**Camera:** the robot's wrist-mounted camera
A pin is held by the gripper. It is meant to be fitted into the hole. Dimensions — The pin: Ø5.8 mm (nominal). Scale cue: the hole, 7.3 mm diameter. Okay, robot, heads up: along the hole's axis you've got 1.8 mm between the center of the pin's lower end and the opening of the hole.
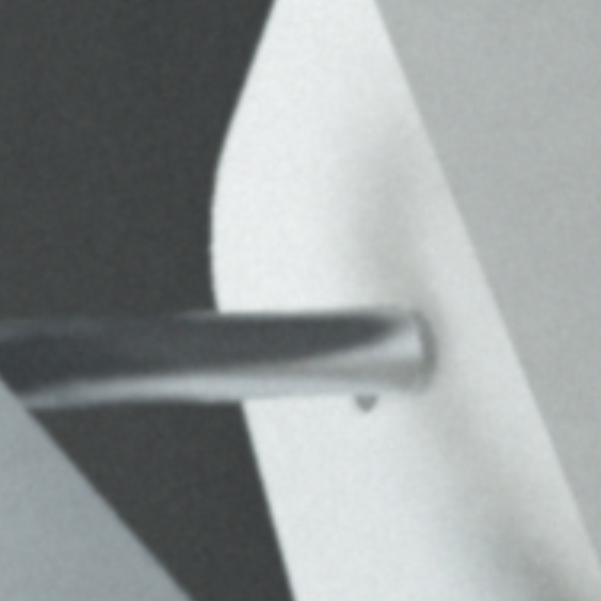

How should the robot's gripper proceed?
Tilt the pin's rear end 5° toward the top of the picture and 9° further from the camera, pivoting on its tip. Move the pin 1.0 mm toward the bottom of the picture and 12.2 mm further from the camera. Then guide it straight in.
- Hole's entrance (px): (361, 359)
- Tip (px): (408, 347)
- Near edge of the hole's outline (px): (382, 360)
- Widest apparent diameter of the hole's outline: 103 px
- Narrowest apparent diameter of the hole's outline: 41 px
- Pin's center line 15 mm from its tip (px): (189, 357)
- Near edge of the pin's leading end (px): (425, 347)
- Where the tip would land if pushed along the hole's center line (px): (435, 348)
